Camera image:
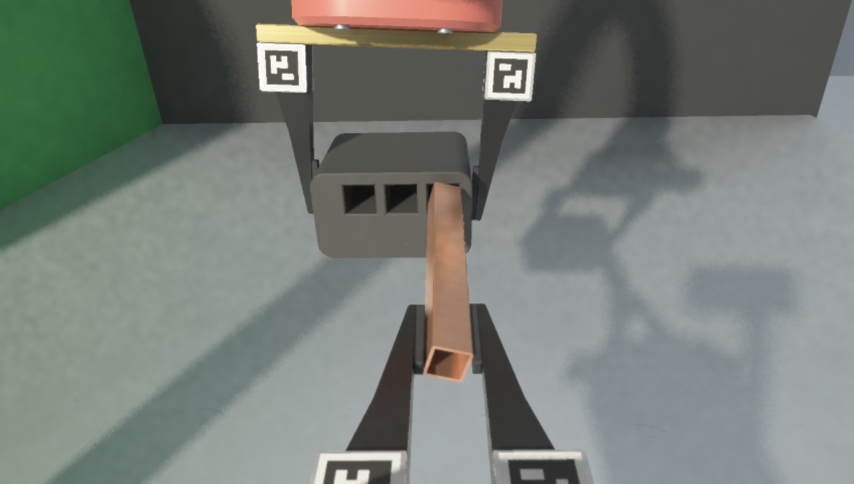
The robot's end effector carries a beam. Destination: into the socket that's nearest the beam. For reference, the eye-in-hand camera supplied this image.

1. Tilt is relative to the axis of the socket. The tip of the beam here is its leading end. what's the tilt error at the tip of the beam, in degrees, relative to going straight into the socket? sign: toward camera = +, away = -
+4°

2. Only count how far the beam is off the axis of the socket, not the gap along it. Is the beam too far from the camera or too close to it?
Too close to the camera, by 2.3 mm.

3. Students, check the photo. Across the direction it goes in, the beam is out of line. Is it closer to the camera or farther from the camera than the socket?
Closer

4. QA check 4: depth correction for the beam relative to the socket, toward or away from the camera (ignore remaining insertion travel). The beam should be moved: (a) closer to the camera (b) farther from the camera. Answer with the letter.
b

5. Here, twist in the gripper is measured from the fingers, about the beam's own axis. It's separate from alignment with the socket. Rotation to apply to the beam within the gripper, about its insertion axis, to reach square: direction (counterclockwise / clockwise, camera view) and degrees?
counterclockwise, 16°

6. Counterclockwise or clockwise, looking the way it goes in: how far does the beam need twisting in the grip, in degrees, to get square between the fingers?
counterclockwise, 16 degrees

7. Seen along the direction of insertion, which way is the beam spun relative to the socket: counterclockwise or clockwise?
It's spun clockwise.

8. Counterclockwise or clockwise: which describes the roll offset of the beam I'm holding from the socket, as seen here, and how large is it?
Clockwise, 16°.

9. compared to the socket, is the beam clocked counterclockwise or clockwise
clockwise
